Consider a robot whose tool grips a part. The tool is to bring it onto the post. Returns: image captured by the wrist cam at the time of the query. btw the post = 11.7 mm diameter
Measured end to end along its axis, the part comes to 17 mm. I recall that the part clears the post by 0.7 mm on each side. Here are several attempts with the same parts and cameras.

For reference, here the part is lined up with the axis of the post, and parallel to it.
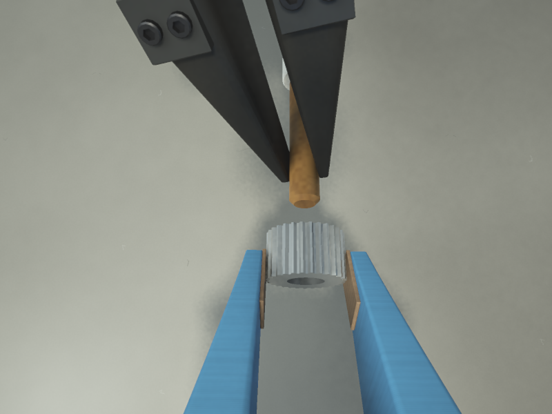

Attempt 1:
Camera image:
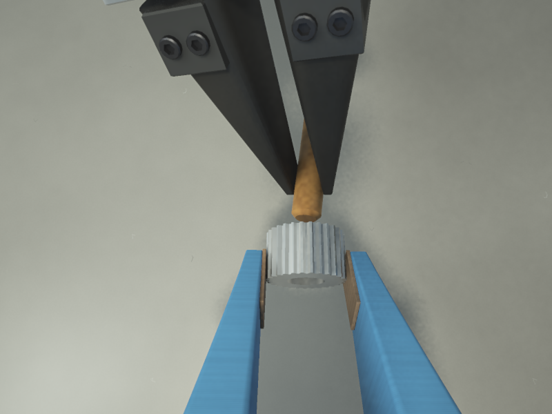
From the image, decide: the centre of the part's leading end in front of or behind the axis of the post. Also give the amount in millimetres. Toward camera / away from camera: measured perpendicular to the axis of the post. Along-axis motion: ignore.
In front, 5.5 mm
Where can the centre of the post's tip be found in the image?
[305, 218]
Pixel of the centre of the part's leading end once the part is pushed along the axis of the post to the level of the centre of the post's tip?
[307, 213]

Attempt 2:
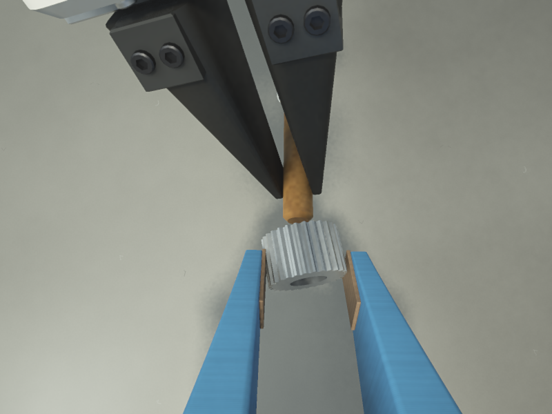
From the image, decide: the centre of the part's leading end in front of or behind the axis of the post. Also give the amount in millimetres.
In front, 4.1 mm
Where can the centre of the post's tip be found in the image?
[298, 221]
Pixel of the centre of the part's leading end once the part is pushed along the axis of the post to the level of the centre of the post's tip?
[298, 217]

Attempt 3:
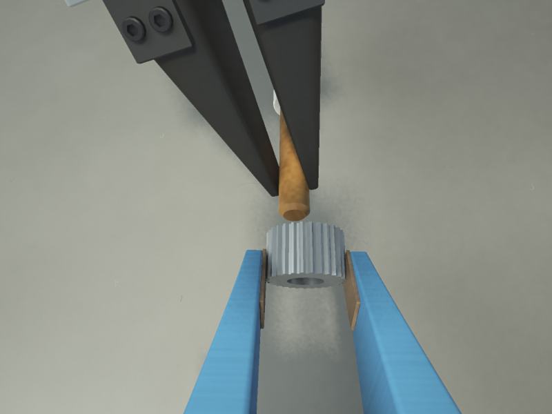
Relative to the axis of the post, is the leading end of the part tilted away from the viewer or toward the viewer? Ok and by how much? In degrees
Toward, 10 deg
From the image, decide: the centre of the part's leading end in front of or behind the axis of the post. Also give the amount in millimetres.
Behind, 3.5 mm
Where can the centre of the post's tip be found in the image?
[294, 215]
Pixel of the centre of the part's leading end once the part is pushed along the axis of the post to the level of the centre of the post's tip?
[304, 220]

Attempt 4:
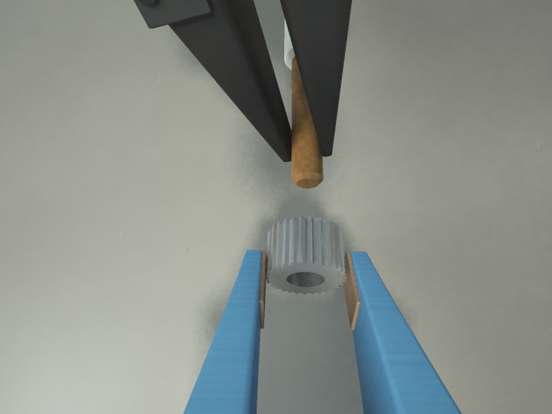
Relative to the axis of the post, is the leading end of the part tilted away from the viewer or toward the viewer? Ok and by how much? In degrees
Away, 11 deg
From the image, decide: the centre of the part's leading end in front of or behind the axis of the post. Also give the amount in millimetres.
Behind, 9.0 mm
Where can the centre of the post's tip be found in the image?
[307, 183]
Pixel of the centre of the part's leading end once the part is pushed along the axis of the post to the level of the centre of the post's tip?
[304, 194]

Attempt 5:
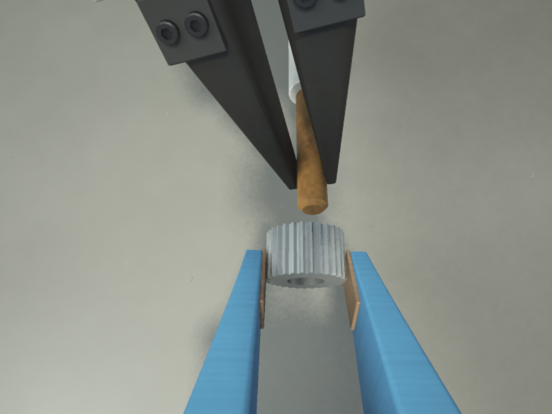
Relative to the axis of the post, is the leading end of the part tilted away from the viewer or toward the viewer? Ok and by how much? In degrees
Toward, 5 deg
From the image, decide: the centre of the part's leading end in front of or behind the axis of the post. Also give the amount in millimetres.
In front, 0.4 mm
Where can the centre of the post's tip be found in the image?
[312, 210]
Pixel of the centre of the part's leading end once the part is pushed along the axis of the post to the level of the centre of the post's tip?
[304, 209]

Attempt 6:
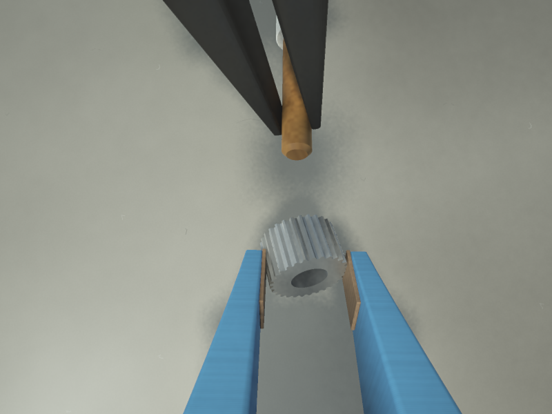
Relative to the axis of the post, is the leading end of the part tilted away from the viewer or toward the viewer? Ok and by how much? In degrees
Away, 15 deg
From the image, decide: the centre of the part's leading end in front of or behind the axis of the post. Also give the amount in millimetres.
Behind, 9.4 mm
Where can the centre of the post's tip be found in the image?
[296, 154]
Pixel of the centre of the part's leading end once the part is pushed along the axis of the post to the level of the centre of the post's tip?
[296, 166]

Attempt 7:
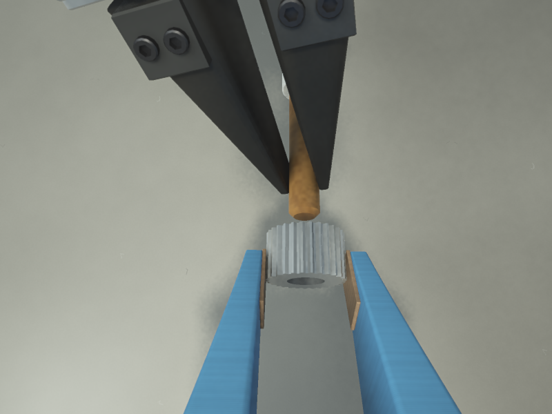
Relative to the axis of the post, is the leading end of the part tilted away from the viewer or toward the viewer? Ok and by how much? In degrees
0 deg
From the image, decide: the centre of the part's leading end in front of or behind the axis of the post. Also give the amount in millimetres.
Behind, 0.1 mm
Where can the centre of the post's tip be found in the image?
[304, 216]
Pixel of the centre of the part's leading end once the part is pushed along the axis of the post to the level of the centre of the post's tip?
[304, 216]
